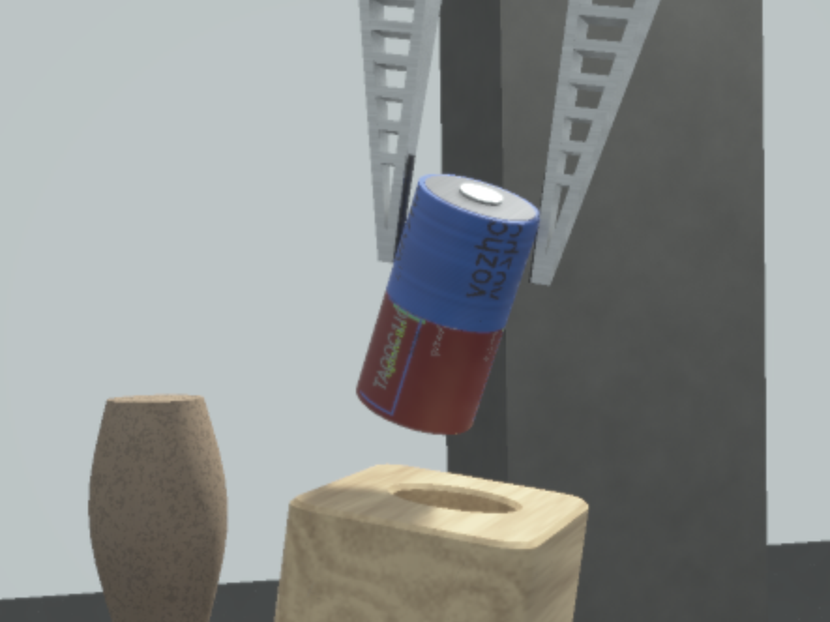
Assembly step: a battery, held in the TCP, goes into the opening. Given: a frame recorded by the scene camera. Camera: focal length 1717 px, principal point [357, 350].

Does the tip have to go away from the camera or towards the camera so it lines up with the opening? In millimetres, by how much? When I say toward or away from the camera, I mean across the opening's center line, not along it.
Unclear from this view: probably between 7 mm towards and 5 mm away. I'd look again from closer, or from another side.
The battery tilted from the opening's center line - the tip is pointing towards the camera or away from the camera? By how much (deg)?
16° away
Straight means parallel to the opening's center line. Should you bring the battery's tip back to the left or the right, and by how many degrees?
The right, 10°
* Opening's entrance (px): [454, 497]
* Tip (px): [414, 406]
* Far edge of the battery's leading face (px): [420, 384]
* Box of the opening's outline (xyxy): [392, 484, 517, 512]
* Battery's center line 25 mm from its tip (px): [440, 323]
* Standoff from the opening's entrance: 23 mm
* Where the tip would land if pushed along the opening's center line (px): [403, 489]
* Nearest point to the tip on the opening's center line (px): [466, 414]
